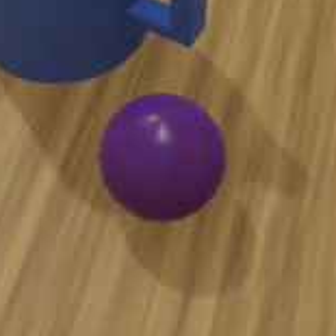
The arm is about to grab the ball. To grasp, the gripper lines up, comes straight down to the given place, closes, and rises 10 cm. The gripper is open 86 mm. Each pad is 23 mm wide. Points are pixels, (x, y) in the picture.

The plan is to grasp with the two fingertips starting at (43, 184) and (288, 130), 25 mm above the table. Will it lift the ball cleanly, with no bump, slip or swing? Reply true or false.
true
